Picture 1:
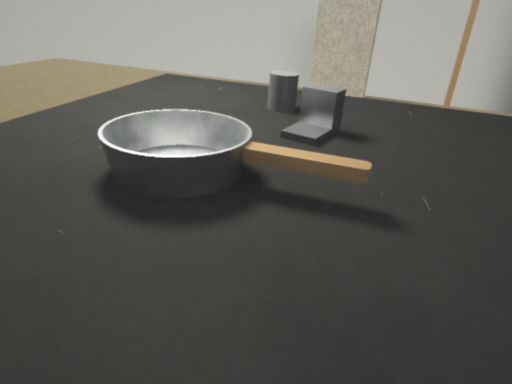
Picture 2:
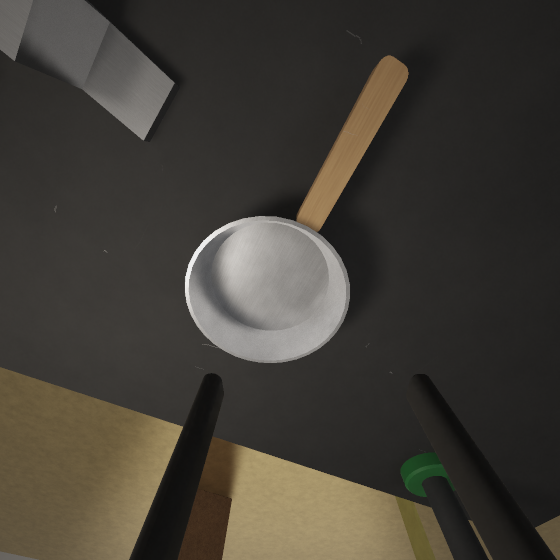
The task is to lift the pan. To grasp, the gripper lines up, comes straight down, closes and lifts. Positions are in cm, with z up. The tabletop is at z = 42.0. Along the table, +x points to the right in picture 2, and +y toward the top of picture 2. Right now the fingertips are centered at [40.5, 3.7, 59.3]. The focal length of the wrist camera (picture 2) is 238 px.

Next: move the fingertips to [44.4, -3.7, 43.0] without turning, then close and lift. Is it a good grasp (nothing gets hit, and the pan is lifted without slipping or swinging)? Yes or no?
No
